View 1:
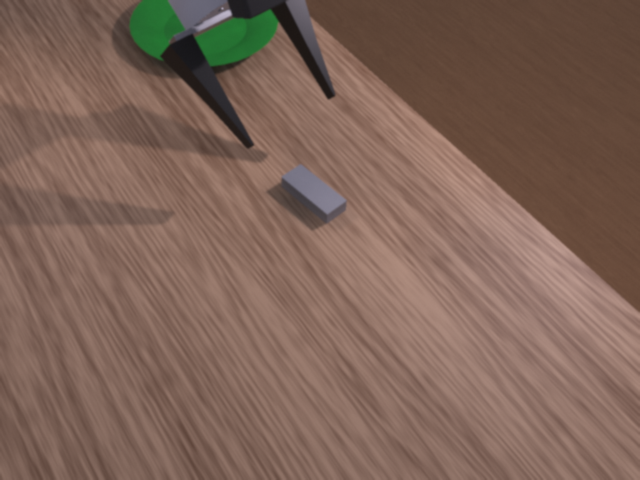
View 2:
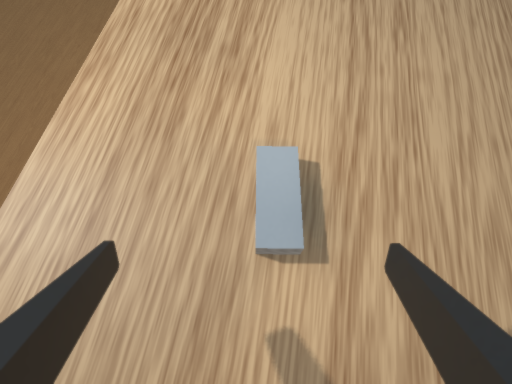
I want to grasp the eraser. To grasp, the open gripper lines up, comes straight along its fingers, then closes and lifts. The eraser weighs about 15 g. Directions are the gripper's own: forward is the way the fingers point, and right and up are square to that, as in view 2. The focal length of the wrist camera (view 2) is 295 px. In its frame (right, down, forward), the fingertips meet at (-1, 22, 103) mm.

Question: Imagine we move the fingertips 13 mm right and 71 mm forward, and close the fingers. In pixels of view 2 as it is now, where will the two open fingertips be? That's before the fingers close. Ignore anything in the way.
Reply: (193, 175) and (359, 177)

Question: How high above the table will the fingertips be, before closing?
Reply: 9 mm

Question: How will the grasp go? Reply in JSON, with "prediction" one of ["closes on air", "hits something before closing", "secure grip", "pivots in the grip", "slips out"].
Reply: {"prediction": "secure grip"}

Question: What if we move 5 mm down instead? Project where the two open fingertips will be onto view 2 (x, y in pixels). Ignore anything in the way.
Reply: (119, 264) and (384, 266)

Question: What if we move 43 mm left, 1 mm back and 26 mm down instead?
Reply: (15, 309) and (263, 311)
